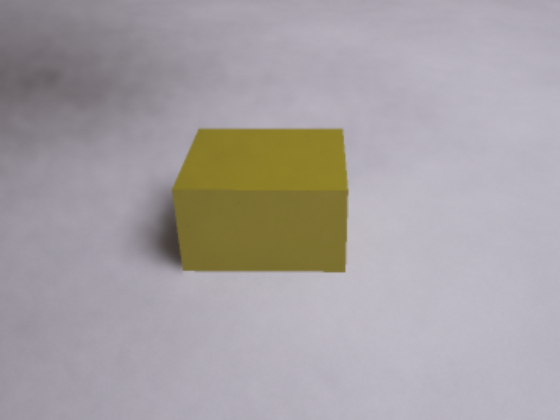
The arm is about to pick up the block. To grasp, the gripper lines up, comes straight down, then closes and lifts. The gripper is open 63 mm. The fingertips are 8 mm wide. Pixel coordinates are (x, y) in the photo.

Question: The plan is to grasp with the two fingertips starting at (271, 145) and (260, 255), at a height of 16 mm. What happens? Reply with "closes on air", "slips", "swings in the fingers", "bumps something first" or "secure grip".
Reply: secure grip
